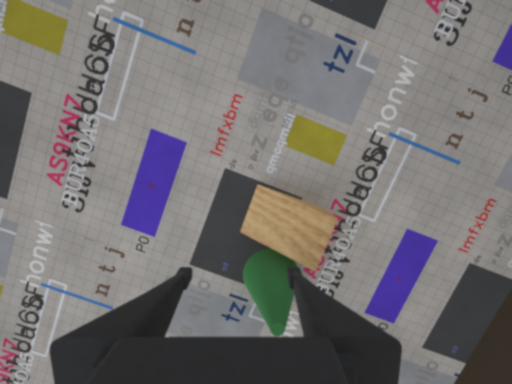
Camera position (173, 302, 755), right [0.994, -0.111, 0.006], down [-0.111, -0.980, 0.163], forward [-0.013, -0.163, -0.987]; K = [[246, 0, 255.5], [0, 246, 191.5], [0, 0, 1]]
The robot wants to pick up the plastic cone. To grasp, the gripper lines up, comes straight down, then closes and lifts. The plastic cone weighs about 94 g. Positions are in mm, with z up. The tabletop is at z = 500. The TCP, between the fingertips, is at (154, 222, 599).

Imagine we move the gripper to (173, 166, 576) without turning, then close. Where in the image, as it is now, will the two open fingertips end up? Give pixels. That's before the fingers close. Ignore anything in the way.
(234, 319) and (313, 319)

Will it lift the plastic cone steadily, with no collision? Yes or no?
Yes
